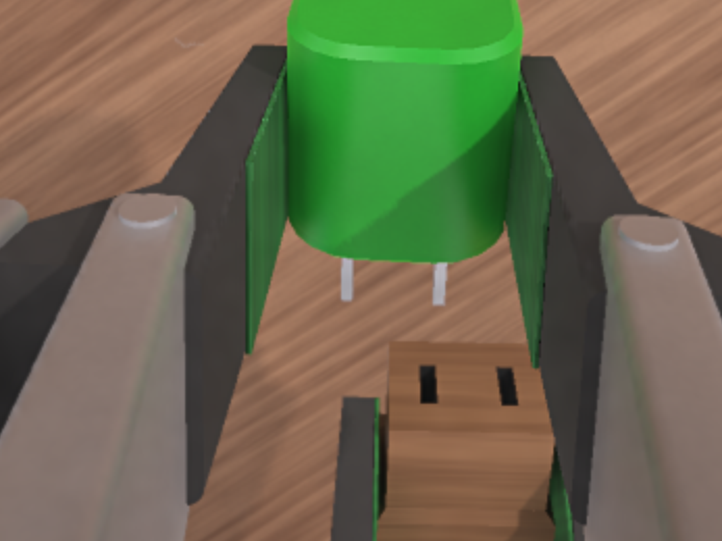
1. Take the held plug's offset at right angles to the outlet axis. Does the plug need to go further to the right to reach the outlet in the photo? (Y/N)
Y
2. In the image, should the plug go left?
No
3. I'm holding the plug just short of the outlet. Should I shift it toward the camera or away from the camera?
I should shift it away from the camera.
